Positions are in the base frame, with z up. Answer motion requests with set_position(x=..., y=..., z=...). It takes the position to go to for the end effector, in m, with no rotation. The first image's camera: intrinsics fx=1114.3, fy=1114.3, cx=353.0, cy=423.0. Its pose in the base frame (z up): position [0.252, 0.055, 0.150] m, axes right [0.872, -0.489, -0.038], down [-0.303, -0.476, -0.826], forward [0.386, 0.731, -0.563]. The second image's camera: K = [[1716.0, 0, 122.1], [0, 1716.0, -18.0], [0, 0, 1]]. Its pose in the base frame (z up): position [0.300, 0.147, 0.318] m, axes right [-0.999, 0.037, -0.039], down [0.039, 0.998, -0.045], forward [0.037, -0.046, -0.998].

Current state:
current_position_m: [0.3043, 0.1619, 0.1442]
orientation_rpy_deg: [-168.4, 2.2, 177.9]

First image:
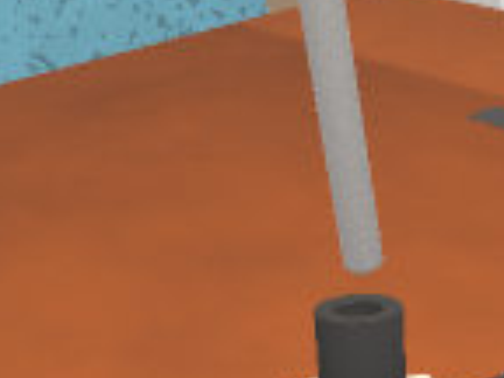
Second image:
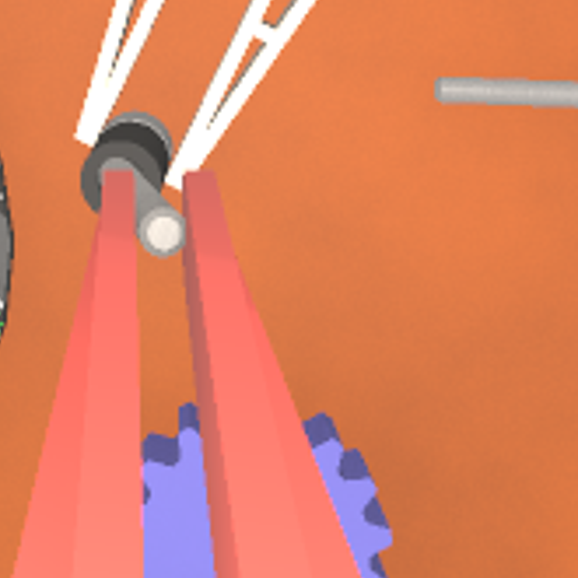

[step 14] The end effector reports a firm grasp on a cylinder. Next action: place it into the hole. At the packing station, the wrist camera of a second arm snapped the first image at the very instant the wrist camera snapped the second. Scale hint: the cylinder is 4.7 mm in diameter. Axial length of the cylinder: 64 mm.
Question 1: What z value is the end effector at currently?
0.1442 m

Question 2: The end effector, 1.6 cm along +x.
set_position(x=0.3203, y=0.1619, z=0.1442)
